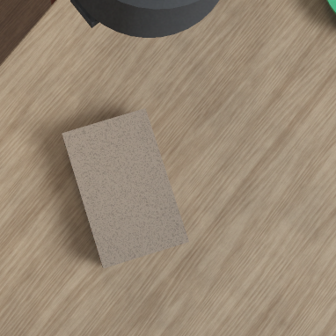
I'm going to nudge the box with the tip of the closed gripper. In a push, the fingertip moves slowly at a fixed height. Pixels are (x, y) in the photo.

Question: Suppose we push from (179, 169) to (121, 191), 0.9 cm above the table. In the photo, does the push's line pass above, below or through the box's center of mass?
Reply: Through it

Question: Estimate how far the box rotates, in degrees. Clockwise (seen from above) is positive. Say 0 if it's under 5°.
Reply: 0
